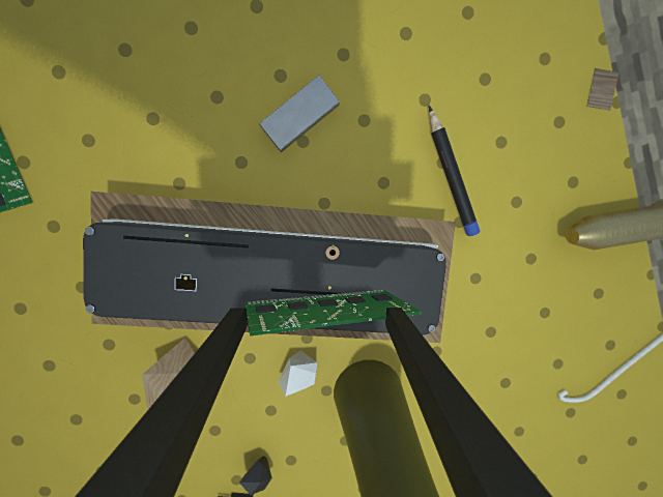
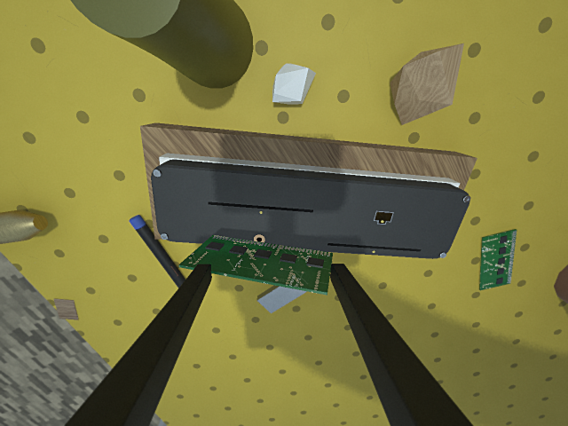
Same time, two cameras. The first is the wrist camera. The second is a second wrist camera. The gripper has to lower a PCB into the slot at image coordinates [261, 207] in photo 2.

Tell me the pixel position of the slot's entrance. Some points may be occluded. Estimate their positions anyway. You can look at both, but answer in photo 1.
(329, 293)
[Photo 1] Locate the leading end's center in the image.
(319, 296)
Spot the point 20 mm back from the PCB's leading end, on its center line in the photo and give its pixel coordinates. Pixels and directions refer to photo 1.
(333, 310)
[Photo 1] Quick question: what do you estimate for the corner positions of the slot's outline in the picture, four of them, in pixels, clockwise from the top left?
(272, 288), (384, 295), (384, 298), (272, 291)
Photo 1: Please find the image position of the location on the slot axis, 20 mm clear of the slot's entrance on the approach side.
(331, 303)
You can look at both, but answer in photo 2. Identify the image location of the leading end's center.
(269, 244)
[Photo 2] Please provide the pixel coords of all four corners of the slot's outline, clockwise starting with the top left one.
(209, 201), (311, 209), (311, 212), (209, 204)
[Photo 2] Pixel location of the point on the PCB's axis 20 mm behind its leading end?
(258, 263)
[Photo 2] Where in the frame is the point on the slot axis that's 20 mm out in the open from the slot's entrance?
(259, 219)
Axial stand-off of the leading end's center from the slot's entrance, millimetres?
36 mm
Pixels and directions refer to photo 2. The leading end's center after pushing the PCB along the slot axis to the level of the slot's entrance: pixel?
(270, 217)
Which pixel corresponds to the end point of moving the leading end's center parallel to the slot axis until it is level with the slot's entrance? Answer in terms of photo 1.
(318, 280)
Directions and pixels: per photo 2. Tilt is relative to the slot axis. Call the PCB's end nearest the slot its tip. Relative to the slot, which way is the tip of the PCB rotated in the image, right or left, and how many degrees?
Right, 16.0 degrees
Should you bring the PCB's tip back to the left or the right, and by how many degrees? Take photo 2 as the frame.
The left, 16.0°
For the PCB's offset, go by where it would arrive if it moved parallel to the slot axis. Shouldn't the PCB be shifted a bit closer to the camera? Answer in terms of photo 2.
Yes
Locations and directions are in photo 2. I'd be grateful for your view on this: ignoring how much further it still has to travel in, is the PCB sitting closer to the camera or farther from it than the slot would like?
farther
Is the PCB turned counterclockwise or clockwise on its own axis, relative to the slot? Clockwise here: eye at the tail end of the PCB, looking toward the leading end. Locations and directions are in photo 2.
counterclockwise
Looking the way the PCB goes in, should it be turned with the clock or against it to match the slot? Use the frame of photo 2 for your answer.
With it
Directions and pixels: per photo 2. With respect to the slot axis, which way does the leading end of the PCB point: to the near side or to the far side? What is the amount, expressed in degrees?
1.0° to the far side
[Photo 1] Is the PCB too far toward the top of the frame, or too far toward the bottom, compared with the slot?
Too far toward the top
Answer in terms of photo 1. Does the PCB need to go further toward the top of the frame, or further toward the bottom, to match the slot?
Further toward the bottom
